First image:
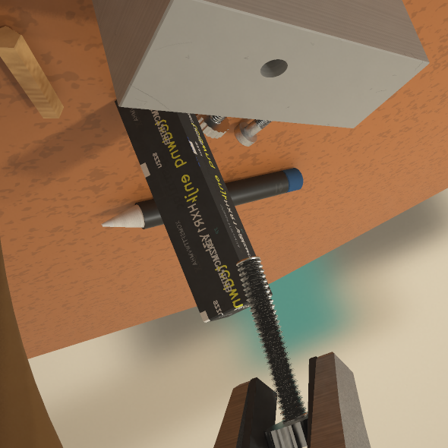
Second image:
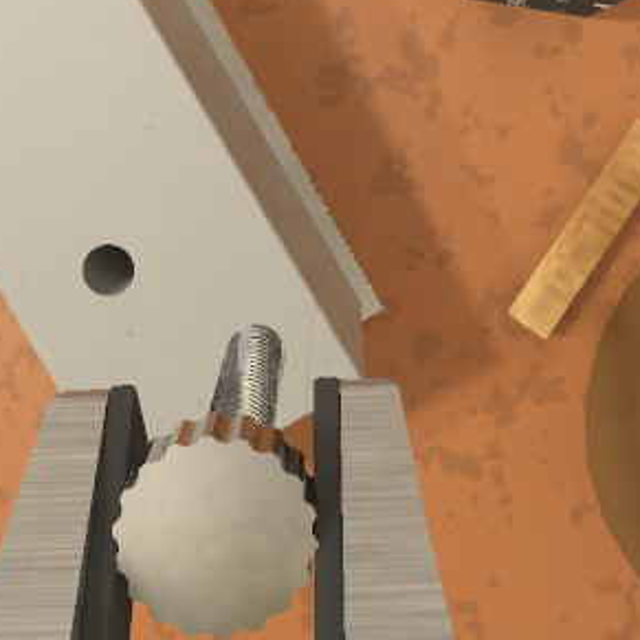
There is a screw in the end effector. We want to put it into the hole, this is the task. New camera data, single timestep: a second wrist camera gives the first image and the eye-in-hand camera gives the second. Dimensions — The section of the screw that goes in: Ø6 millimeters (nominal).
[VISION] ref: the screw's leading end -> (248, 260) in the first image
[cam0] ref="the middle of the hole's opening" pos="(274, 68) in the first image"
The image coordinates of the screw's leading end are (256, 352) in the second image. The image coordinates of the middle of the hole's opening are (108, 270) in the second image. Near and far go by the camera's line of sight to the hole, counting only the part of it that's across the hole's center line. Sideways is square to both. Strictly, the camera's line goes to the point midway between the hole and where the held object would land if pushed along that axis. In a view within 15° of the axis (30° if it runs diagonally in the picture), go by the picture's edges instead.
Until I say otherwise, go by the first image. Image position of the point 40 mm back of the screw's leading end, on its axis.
(299, 432)
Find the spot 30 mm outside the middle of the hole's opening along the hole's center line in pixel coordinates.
(312, 179)
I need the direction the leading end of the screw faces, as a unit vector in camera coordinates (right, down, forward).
[-0.33, -0.92, 0.23]
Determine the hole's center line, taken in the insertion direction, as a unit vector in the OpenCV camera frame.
[-0.33, -0.92, 0.23]
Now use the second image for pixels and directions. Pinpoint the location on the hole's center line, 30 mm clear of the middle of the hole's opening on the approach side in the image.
(59, 338)
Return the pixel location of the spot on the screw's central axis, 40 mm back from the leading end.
(218, 526)
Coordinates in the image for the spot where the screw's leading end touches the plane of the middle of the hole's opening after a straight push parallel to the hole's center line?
(277, 256)
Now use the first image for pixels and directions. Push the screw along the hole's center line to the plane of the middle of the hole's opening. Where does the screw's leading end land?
(203, 111)
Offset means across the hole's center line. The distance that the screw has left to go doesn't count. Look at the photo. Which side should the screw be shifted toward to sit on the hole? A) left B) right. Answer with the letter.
B
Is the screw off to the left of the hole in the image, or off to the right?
It's off to the left.
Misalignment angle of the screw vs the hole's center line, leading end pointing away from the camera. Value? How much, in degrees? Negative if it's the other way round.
0
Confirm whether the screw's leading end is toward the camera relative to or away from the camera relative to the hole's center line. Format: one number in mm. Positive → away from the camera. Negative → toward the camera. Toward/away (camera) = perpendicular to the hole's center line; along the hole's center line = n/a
10.0
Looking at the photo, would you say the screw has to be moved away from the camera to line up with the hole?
No
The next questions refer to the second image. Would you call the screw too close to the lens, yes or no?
Yes
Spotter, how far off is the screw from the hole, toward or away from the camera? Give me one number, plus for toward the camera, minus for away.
+11.1 mm
